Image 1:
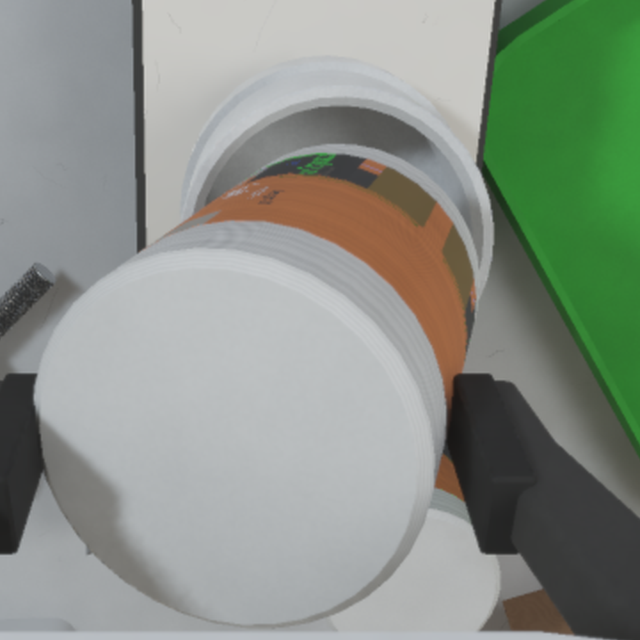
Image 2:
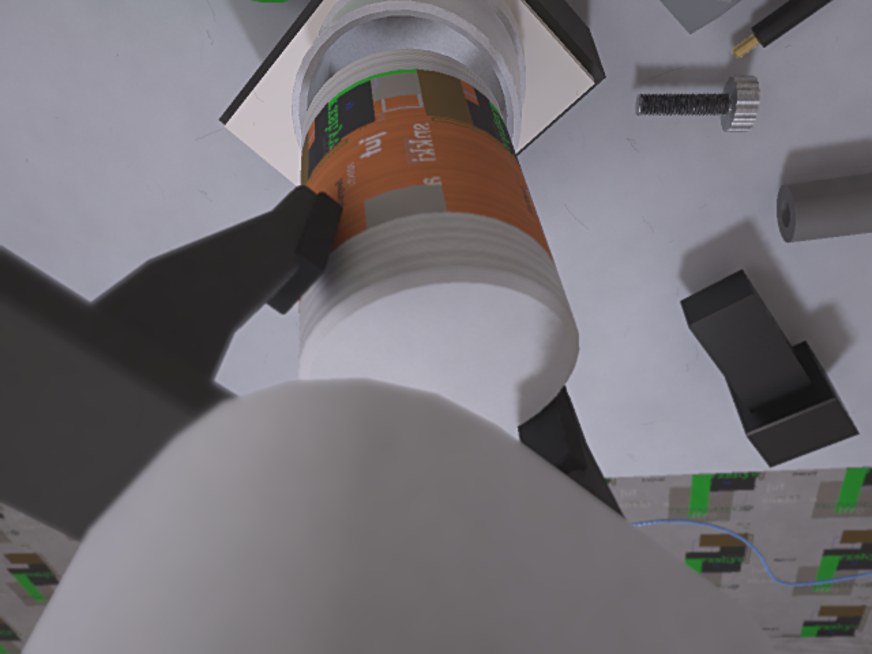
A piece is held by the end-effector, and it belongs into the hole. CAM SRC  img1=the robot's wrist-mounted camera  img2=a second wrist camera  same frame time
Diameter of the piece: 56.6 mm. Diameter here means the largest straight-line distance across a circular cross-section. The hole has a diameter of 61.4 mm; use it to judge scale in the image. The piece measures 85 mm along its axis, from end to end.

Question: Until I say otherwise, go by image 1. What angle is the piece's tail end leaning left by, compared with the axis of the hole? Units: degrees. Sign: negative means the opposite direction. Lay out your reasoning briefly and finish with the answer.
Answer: Leading end at [341, 282]
50 mm back along its center line: [282, 367]
If it were straight, that would be at [365, 369]
The difference has a component of 79.4 px left
At about 6.16 px/mm, that's 79.4 / 6.16 = 12.9 mm
Its tail end leans asin(12.9 / 50) = 15° that way, so its leading end points right
Final answer: 15

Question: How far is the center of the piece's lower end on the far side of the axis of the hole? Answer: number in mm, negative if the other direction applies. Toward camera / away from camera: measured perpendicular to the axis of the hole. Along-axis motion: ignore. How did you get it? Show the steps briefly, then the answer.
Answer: Image 1: leading end at [341, 282], hole at [335, 250]
Image 2: leading end at [403, 142], hole at [405, 125]
Let g be the gap along the axis, d the offset away from image 1's camera, and s the offset to the right in image 1
s ≈ -0.8 mm
In image 1 it looks 6.5 mm out along the axis: 0.26 g + 0.97 d + 0.01 s = 6.5
In image 2 it looks 4.7 mm out along the axis: 0.38 g - 0.92 d - 0.1 s = 4.7
Solving: g = 17.2 mm, d = 2.1 mm
Final answer: 2.1

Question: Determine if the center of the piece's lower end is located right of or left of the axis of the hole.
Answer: left

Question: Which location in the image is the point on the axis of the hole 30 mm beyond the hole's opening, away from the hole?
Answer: [347, 289]

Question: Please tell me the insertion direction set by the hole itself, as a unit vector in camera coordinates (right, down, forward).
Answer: [0.00, -0.41, 0.91]

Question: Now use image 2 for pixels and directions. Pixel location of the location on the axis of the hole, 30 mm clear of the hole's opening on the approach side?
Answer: [392, 167]

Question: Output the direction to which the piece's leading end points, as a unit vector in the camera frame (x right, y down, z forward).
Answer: [-0.12, -0.73, 0.67]

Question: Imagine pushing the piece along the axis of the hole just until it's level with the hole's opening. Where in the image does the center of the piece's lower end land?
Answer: [410, 120]

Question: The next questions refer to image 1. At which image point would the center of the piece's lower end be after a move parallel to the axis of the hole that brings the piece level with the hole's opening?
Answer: [334, 260]
